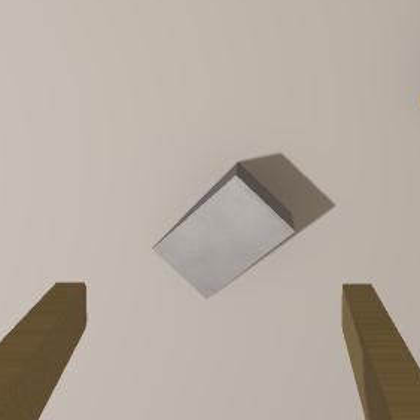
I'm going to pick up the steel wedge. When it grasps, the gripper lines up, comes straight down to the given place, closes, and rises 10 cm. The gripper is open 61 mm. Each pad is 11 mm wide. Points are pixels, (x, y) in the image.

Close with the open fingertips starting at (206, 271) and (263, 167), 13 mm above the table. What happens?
It slips out of the fingers as they lift.
